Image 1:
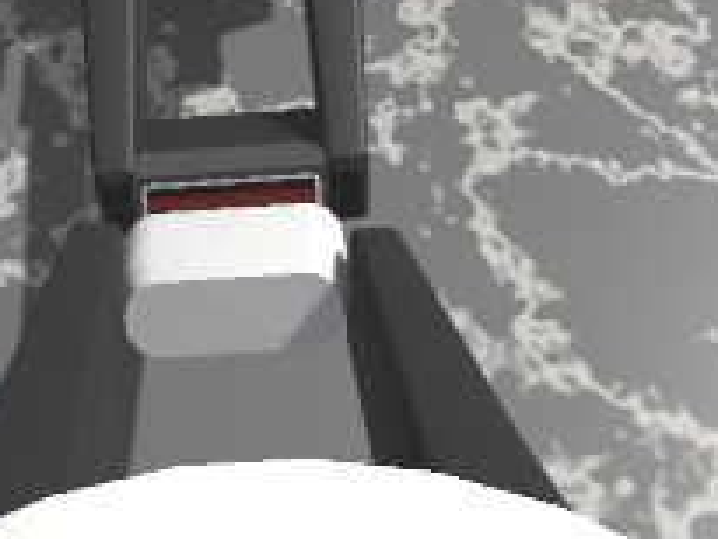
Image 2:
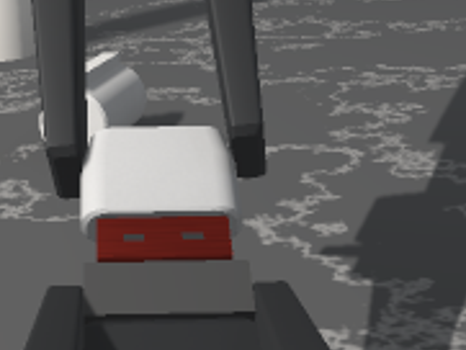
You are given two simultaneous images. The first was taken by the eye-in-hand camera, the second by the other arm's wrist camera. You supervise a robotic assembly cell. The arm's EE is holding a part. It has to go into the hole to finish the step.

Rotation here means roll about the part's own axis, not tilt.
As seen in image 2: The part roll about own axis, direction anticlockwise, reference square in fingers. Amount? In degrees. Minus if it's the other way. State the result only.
-6
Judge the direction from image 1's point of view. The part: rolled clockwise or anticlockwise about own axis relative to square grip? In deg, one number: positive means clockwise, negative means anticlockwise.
-6
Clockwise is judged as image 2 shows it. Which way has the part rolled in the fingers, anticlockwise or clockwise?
clockwise
